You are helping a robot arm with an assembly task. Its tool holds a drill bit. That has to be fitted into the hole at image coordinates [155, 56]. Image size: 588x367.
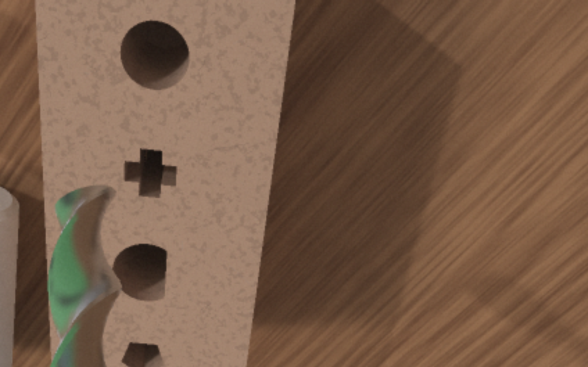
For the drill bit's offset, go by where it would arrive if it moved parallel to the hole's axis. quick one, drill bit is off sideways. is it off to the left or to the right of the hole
to the left
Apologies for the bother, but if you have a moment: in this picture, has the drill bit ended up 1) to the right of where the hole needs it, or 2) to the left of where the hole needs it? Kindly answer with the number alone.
2
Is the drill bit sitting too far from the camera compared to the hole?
Yes
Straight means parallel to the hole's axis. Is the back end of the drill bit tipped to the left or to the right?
right
